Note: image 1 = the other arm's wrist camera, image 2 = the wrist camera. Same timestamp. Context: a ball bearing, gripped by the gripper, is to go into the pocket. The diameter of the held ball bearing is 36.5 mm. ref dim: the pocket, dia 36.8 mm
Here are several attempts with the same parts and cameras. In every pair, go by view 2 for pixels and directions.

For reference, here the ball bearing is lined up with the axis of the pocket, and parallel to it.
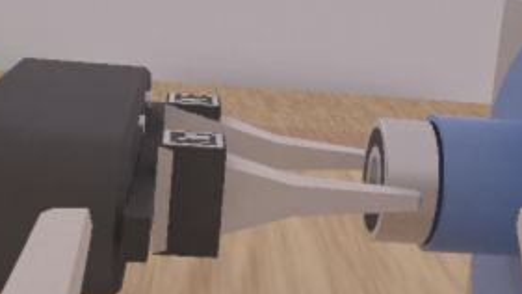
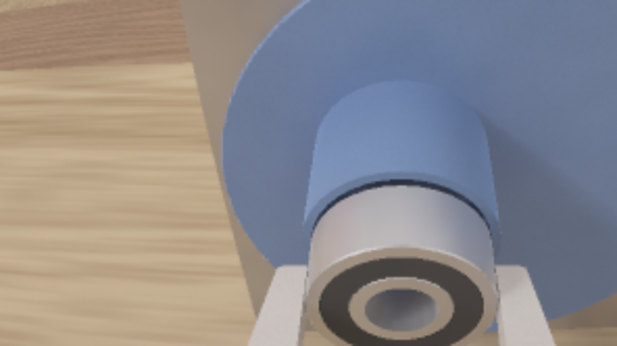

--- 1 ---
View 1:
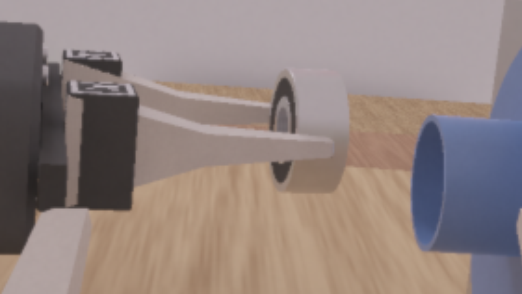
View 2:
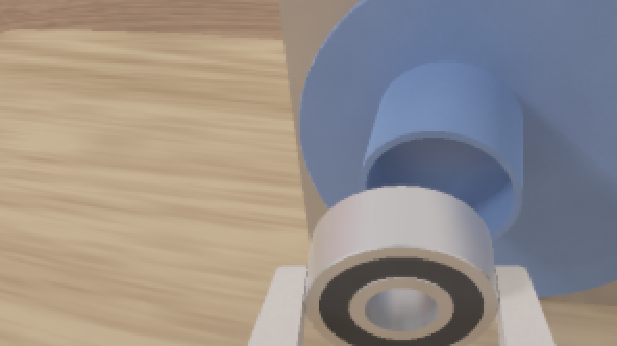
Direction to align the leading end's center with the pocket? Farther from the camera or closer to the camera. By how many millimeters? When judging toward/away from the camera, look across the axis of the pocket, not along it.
Farther, 12 mm
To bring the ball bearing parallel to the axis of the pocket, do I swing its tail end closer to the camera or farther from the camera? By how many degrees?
Farther, 0.9 degrees
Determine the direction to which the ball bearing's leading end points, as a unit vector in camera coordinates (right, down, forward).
[0.00, -0.69, 0.73]

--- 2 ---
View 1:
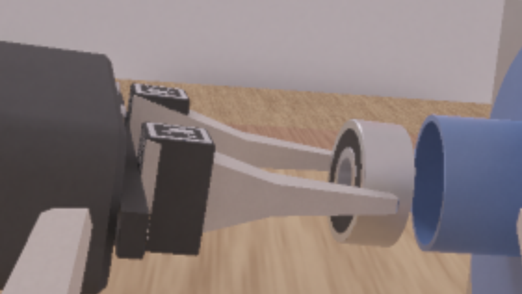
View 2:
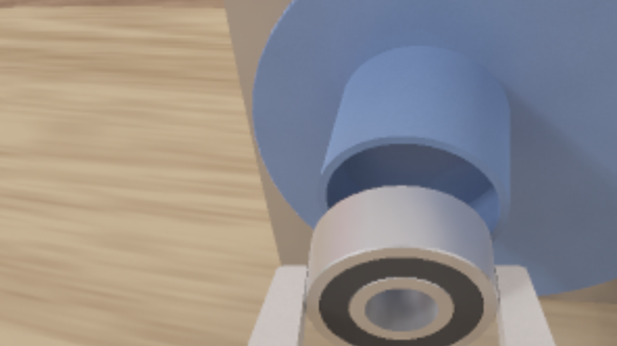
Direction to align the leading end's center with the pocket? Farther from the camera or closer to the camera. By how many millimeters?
Closer, 2 mm
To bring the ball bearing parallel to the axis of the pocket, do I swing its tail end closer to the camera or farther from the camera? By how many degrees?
Farther, 4.7 degrees
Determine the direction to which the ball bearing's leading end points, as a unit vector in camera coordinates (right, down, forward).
[0.00, -0.69, 0.73]

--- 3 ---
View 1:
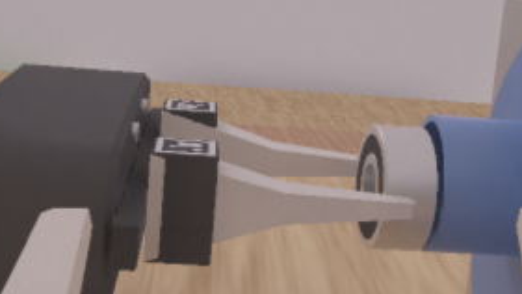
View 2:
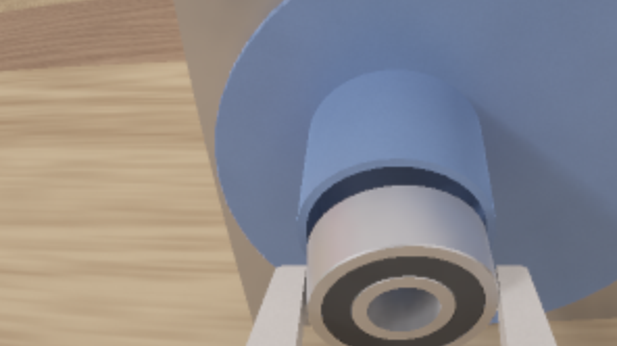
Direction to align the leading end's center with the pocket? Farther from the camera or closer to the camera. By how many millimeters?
Closer, 2 mm
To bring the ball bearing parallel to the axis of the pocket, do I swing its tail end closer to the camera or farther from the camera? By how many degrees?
Farther, 0.4 degrees
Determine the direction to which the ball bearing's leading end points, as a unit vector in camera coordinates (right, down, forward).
[-0.08, -0.68, 0.73]

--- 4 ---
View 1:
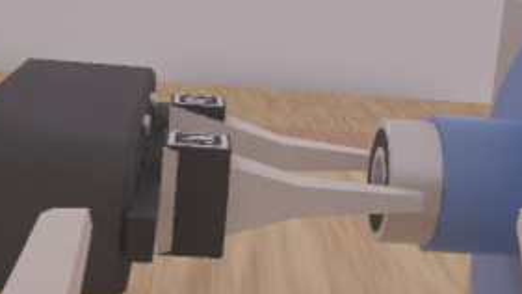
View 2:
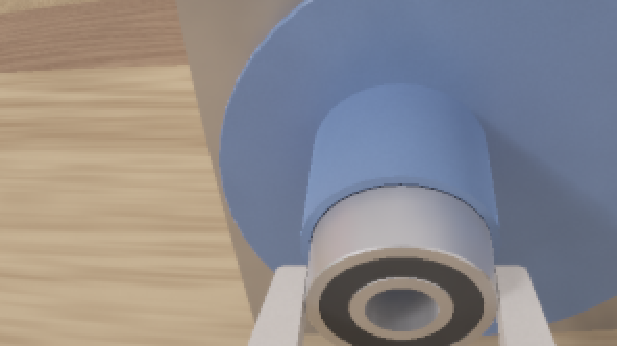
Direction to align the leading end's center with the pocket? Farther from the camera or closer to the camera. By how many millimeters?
0 mm
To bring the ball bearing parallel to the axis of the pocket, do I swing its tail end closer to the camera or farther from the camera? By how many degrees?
0.0 degrees
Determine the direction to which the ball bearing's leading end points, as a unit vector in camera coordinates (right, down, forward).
[0.00, -0.69, 0.73]
